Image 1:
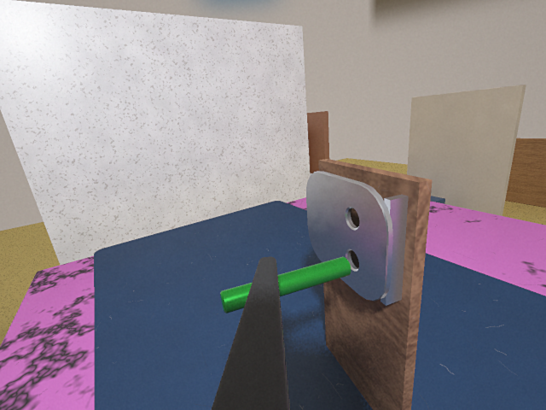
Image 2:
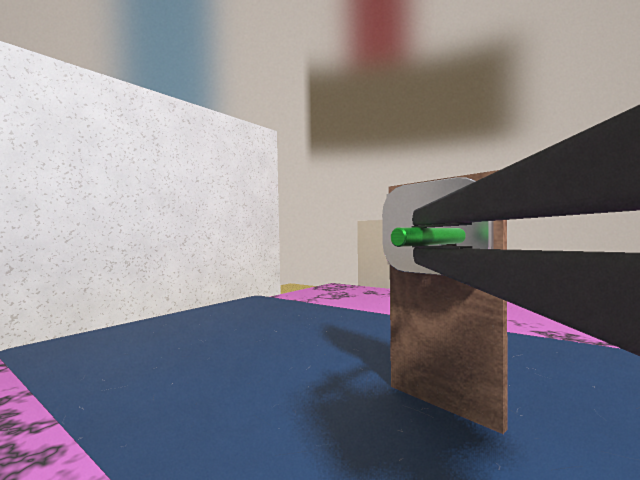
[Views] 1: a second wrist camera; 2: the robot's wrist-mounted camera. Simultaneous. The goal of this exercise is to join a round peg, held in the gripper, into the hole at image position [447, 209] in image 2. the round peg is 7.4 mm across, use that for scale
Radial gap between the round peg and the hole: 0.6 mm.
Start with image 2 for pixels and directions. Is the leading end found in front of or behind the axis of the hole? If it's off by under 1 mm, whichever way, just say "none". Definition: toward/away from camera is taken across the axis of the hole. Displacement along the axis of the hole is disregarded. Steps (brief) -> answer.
Image 2: leading end at [458, 235], hole at [447, 209]
Image 1: leading end at [346, 265], hole at [352, 218]
Let g be the gap along the axis, d the offset away from image 2's camera, and s the offset downward in image 2
s ≈ 13.1 mm
In image 2 it looks -6.4 mm out along the axis: 0.46 g + 0.88 d - 0.07 s = -6.4
In image 1 it looks 6.7 mm out along the axis: 0.84 g + 0.47 d + 0.26 s = 6.7
Solving: g = 10.5 mm, d = -11.7 mm
Answer: In front
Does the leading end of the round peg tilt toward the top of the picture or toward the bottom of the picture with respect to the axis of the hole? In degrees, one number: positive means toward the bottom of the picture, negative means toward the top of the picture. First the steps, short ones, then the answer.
Leading end at [458, 235]
30 mm back along its center line: [424, 236]
If it were straight, that would be at [424, 237]
The difference has a component of 0.5 px toward the top of the picture
At about 2.41 px/mm, that's 0.5 / 2.41 = 0.2 mm
Its back end leans asin(0.2 / 30) = 0° that way
Answer: 0
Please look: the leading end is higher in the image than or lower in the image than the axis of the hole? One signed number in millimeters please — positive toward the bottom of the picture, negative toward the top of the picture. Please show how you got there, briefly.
Leading end at [458, 235], hole at [447, 209]
Gap along the axis ≈ 10.5 mm
Pushed straight in, it lands at [468, 235]
Its miss has a component of 25.8 px toward the bottom of the picture
Scale that way ≈ 1.96 px/mm
Offset = 25.8 / 1.96 = 13.2 mm
Answer: 13.2
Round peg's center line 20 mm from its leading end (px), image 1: [299, 279]
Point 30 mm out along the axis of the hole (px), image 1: [286, 234]
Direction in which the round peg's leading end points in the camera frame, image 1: [0.93, -0.19, 0.31]
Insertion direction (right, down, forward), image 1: [0.93, -0.19, 0.31]
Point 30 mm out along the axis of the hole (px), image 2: [415, 206]
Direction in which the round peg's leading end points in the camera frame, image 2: [0.75, -0.03, 0.66]
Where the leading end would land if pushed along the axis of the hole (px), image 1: [368, 258]
